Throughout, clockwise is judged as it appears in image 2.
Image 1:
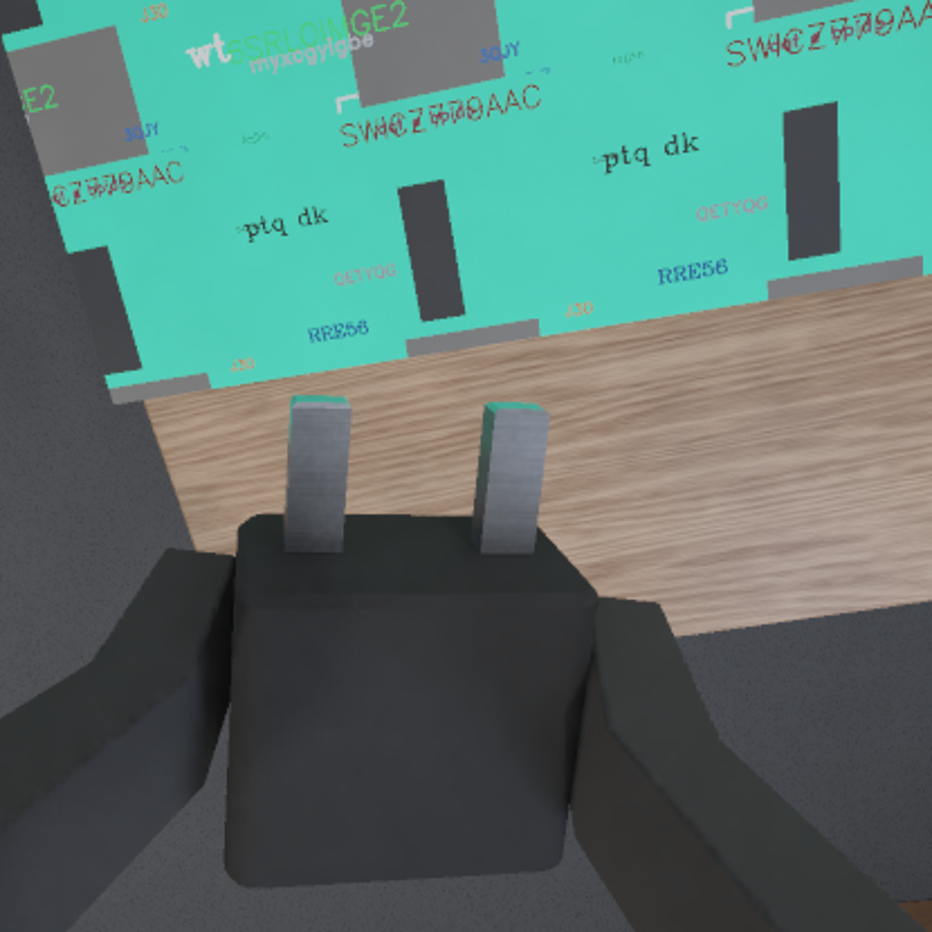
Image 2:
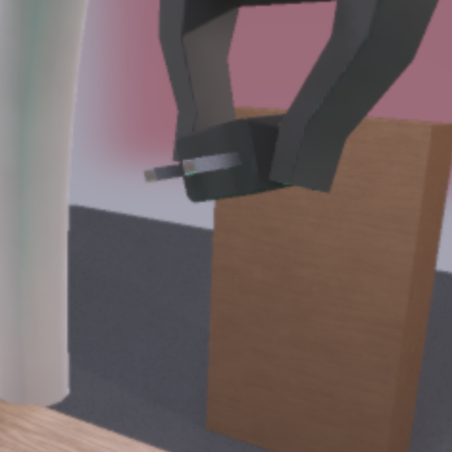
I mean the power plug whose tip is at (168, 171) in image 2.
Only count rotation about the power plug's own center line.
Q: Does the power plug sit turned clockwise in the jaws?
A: no
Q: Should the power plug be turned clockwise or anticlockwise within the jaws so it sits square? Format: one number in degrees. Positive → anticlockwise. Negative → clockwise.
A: -14
